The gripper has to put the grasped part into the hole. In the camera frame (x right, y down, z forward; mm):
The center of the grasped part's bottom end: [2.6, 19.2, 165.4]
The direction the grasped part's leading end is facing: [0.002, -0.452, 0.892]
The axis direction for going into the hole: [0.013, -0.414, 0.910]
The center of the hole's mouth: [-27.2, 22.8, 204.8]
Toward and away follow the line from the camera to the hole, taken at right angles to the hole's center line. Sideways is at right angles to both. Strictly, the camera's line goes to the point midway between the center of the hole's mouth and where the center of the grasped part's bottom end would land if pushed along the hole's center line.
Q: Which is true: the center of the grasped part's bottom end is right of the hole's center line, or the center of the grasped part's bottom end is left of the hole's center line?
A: Right

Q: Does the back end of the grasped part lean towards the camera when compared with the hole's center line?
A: No

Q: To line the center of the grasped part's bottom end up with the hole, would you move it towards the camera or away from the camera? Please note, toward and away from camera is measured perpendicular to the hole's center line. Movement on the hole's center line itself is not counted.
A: Away

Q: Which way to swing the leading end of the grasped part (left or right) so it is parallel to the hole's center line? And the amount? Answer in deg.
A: 1° right
